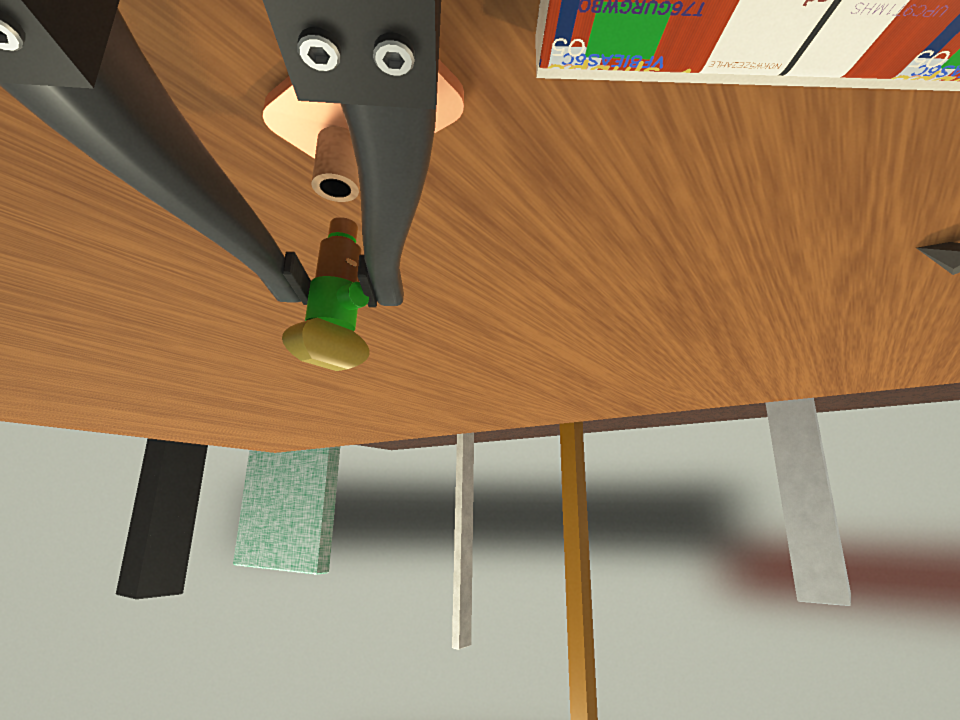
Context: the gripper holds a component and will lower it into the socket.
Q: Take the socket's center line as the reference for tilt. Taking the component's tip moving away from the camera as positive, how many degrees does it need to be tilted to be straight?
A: 1.5°
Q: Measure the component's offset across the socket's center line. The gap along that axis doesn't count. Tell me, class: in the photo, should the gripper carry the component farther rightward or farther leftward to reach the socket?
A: It should carry it farther leftward.
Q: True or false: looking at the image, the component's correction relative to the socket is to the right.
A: False
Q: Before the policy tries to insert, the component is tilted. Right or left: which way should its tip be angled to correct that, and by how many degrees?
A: Left, 1.7 degrees
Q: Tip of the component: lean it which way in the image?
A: Left
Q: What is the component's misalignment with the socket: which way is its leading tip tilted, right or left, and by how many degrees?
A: Right, 1.7 degrees
